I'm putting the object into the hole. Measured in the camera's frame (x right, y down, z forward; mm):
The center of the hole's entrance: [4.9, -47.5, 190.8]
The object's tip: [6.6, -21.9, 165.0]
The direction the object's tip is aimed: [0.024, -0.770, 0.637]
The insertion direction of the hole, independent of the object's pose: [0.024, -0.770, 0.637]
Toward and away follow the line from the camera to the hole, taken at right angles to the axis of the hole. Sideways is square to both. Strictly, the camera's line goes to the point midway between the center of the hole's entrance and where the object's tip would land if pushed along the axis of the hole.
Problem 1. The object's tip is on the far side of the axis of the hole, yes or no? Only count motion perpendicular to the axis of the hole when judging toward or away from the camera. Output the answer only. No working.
No
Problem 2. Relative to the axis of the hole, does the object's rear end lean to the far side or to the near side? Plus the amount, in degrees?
0°
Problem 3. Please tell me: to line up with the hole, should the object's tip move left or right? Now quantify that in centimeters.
Left, 0.27 cm
